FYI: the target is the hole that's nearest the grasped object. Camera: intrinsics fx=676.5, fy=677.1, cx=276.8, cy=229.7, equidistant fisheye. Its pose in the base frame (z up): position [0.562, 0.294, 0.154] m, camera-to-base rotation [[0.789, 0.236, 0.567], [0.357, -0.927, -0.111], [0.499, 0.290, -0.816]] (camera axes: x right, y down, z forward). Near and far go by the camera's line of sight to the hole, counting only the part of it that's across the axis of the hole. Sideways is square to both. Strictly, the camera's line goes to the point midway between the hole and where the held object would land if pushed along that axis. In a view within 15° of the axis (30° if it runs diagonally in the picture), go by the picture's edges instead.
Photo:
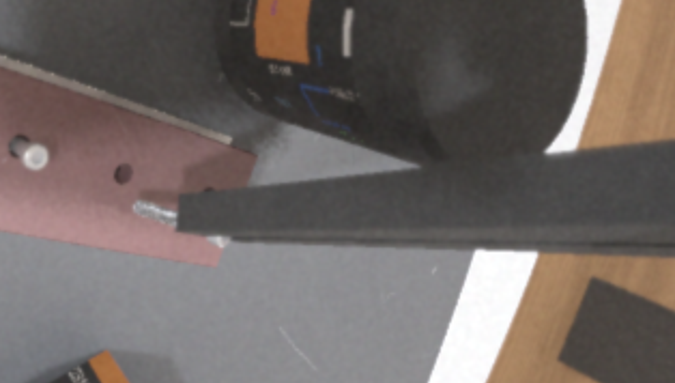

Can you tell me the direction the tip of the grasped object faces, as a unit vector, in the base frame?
[-0.50, -0.11, -0.86]
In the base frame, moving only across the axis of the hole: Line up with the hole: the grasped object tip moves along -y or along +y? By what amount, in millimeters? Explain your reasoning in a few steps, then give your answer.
Move toward the bottom of the picture ≈ -4.3 mm, along [-0.21, -0.98, 0.06]
Move to the far side ≈ -1.5 mm, along [0.94, -0.21, -0.25]
y: -4.3 × -0.98 + -1.5 × -0.21 = 4.5 mm
=> +y, 4.5 mm
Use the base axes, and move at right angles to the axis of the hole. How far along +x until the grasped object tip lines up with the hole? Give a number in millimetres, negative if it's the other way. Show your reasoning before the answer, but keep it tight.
Move toward the bottom of the picture ≈ -4.3 mm, along [-0.21, -0.98, 0.06]
Move to the far side ≈ -1.5 mm, along [0.94, -0.21, -0.25]
x: -4.3 × -0.21 + -1.5 × 0.94 = -0.5 mm
=> -0.5
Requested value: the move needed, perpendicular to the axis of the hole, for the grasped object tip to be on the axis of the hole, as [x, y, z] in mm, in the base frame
[-0.5, 4.5, 0.1]
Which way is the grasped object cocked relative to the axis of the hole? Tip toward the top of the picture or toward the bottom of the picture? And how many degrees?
down, 9°
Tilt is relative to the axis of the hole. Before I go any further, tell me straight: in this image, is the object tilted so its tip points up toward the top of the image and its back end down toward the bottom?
No
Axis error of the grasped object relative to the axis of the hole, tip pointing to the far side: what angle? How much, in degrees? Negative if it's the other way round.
-14
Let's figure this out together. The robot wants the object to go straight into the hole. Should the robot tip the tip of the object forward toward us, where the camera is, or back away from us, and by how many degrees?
Back away from us, 14 degrees.
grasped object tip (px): (138, 206)
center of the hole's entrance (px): (123, 173)
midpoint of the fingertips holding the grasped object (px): (206, 219)
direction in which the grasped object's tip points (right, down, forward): [-0.86, -0.27, 0.43]
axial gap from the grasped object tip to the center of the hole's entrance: 7.8 mm
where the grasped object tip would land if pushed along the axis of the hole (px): (118, 194)
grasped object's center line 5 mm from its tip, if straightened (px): (152, 214)
